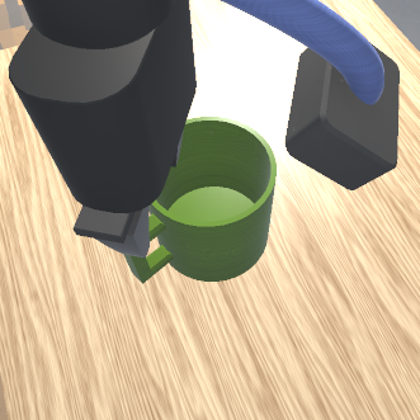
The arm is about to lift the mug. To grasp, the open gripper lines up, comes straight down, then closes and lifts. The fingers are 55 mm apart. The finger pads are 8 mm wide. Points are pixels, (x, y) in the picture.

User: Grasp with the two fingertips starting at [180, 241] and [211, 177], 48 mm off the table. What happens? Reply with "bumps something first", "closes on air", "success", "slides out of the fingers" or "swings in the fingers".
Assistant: bumps something first
